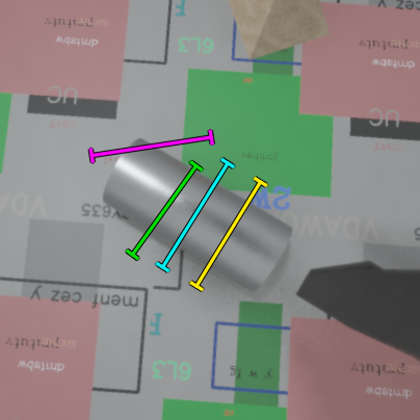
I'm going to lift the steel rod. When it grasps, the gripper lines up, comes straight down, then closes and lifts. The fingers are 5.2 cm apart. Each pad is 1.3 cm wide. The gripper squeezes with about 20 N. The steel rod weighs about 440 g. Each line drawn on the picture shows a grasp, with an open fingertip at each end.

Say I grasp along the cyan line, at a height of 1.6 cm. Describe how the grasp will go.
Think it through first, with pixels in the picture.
Open fingertips: (162, 267) and (227, 163)
Way in: clear.
The fingers overlap it by 1.5 cm from their tips.
Width at the pads: 3.1 cm
Once gripped, the pads press on it about 5° from head-on.
Weight: about 440 g
Center of mass: (196, 215), 0.0 cm horizontally from the middle of where it's gripped
The pads can hold that.
Answer: It's held firmly, and lifts cleanly.
